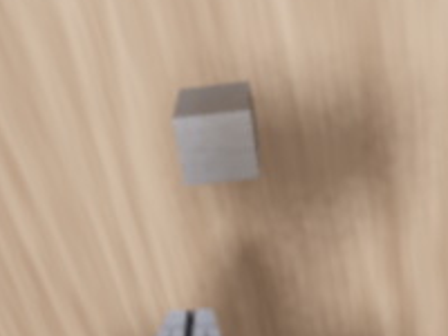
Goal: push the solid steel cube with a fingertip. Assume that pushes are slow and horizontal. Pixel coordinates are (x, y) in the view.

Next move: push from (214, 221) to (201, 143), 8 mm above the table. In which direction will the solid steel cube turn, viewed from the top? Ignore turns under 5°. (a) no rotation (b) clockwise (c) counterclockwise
b
